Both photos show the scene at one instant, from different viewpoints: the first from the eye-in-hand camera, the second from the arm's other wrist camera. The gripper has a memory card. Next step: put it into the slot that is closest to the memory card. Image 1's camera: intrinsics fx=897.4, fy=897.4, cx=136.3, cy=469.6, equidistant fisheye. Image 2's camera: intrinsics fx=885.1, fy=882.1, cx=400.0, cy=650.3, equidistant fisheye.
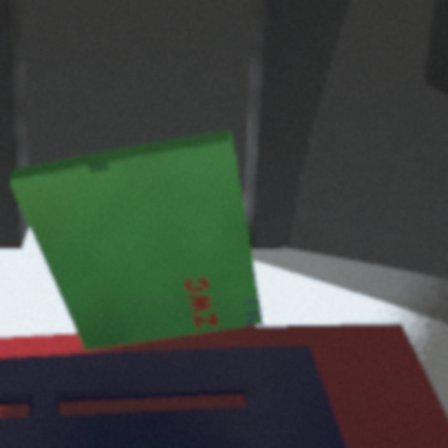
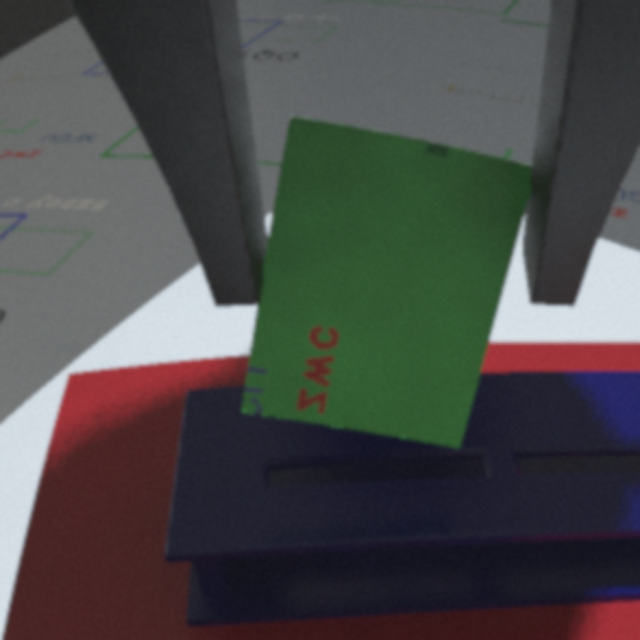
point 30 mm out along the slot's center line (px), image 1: [156, 200]
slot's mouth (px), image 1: [153, 398]
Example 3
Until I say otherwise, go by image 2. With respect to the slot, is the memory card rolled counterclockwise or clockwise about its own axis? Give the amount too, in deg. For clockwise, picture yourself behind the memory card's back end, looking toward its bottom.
clockwise, 4 deg
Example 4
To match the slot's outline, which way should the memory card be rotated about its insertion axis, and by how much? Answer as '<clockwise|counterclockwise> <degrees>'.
counterclockwise 4
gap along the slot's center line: 9.1 mm
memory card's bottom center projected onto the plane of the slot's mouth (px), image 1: [171, 385]
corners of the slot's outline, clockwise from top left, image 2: [268, 461], [482, 450], [486, 472], [268, 484]
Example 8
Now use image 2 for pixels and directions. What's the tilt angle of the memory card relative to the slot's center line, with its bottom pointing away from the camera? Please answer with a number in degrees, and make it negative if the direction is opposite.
-17
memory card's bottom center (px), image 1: [172, 331]
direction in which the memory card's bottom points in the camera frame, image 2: [-0.21, 0.76, 0.62]
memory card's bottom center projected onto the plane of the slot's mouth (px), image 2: [354, 483]
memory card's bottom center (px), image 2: [351, 425]
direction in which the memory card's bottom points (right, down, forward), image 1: [0.21, 0.47, 0.86]
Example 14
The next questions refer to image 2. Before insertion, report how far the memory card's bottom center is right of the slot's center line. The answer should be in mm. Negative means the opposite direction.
-2.7
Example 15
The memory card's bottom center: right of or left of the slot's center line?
left
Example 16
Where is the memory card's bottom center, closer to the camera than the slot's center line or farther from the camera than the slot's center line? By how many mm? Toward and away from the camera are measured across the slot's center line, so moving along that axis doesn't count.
closer, 2.7 mm
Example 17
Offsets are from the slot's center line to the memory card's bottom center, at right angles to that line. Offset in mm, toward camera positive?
2.7 mm
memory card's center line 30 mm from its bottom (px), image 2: [410, 157]
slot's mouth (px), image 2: [376, 466]
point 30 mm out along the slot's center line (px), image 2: [370, 248]
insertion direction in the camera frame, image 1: [0.00, 0.72, 0.69]
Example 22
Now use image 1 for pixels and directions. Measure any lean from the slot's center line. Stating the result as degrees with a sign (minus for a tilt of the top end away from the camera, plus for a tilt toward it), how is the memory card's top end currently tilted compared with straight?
+18°
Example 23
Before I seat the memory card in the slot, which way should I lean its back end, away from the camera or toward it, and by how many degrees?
Away from the camera, by 18 degrees.
